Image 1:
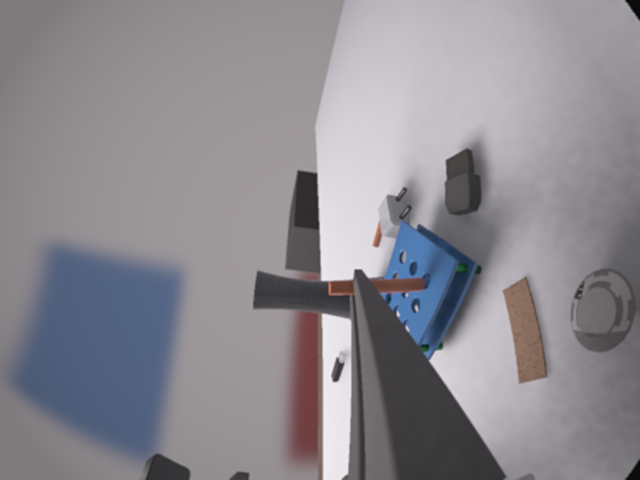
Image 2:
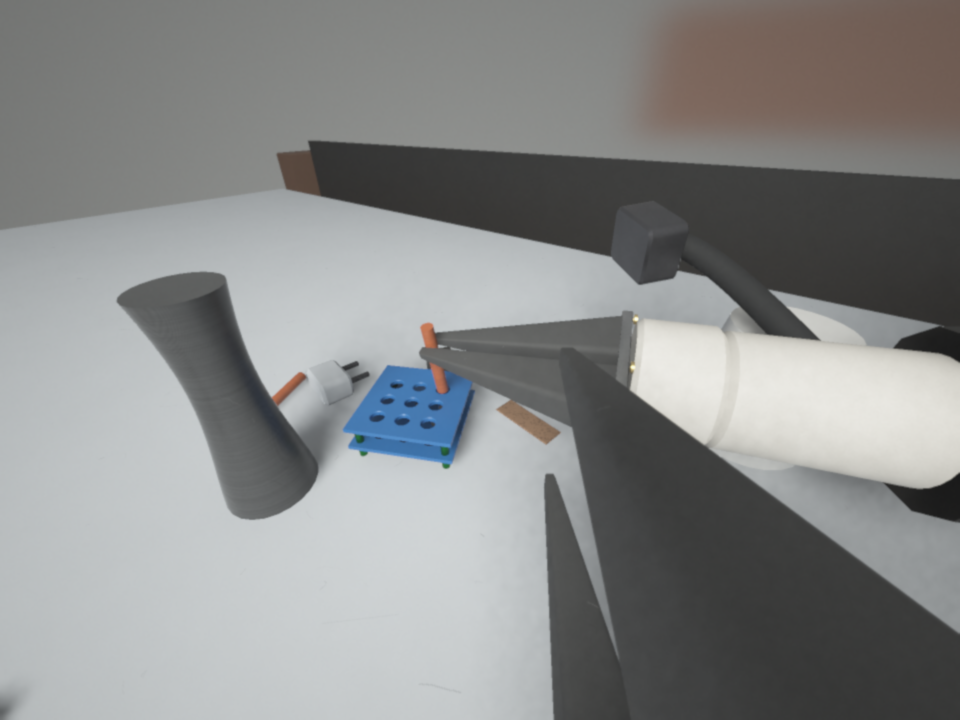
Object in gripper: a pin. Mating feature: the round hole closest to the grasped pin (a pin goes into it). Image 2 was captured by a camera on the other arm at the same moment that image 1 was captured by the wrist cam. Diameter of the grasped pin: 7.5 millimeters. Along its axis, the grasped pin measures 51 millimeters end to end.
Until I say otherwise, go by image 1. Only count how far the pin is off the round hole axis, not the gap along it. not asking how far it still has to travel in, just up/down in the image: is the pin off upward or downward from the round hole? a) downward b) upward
a
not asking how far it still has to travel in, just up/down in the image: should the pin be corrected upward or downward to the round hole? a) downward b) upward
b
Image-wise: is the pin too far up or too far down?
Too far down
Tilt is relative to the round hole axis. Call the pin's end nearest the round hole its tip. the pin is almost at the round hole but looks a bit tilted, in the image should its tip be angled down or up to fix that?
its tip should be angled down.
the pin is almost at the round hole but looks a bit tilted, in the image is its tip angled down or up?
its tip is angled up.
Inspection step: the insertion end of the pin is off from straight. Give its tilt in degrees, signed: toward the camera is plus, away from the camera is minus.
8°
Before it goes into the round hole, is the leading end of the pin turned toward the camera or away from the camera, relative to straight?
toward
